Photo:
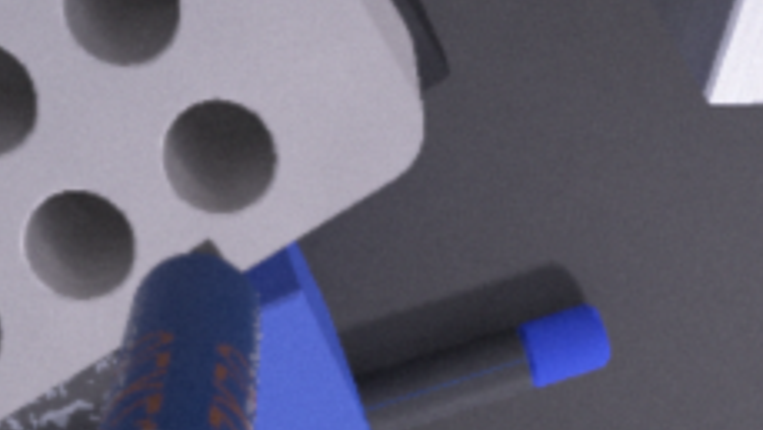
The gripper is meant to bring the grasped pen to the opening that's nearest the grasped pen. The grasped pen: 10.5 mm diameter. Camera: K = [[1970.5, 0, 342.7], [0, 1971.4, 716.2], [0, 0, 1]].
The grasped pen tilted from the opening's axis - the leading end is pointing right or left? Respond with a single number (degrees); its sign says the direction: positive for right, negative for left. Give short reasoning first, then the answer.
Leading end at [208, 244]
30 mm back along its center line: [191, 348]
If it were straight, that would be at [185, 357]
The difference has a component of 6.8 px right
At about 13.05 px/mm, that's 6.8 / 13.05 = 0.5 mm
Its rear end leans asin(0.5 / 30) = 1° that way, so its leading end points left
=> -1
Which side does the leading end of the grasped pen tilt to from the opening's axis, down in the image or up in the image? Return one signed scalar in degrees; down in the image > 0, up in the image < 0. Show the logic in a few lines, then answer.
Leading end at [208, 244]
30 mm back along its center line: [191, 348]
If it were straight, that would be at [185, 357]
The difference has a component of 8.7 px up in the image
At about 12.54 px/mm, that's 8.7 / 12.54 = 0.7 mm
Its rear end leans asin(0.7 / 30) = 1° that way, so its leading end points down in the image
=> 1
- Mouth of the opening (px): [218, 158]
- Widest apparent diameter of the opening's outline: 117 px
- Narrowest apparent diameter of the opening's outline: 112 px
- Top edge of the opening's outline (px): [216, 99]
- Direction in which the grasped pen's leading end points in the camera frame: [-0.02, -0.48, 0.88]
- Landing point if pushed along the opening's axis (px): [226, 157]
